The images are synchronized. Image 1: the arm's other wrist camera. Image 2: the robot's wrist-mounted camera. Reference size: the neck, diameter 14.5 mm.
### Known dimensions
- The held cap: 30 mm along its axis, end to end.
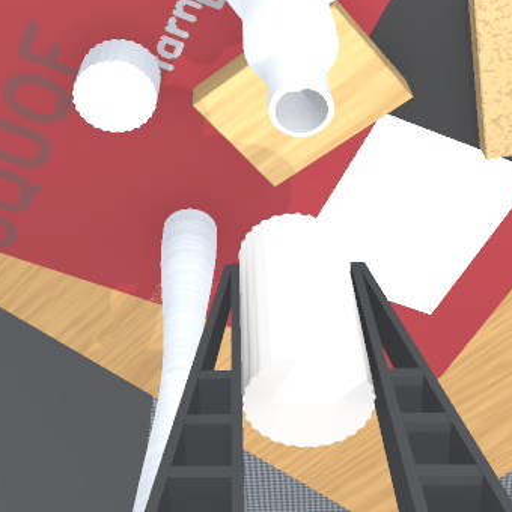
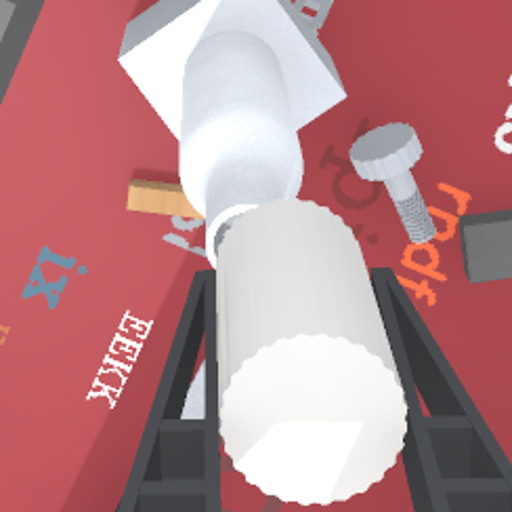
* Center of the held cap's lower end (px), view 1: (292, 255)
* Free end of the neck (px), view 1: (301, 110)
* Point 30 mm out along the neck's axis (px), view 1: (316, 204)
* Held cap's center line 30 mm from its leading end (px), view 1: (308, 402)
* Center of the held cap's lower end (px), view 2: (288, 267)
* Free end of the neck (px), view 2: (248, 245)
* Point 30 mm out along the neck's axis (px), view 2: (258, 356)
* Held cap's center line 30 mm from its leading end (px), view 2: (313, 420)
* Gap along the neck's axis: 29.5 mm
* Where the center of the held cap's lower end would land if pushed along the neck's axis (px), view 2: (273, 173)
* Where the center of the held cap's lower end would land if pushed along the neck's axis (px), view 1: (281, 157)
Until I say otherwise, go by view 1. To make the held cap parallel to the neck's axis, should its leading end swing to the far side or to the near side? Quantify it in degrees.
Near side, 0.8 degrees
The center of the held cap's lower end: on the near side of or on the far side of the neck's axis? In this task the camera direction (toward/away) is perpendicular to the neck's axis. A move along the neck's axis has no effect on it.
Far side
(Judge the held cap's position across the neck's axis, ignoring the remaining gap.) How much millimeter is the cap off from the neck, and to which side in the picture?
5.9 mm to the left
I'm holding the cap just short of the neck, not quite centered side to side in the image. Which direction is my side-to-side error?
Leftward.
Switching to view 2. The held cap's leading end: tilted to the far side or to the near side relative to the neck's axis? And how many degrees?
Near side, 0.8 degrees
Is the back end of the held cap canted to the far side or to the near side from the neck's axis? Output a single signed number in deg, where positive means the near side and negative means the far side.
-0.8
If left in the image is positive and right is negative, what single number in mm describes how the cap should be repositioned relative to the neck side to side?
+5.7 mm
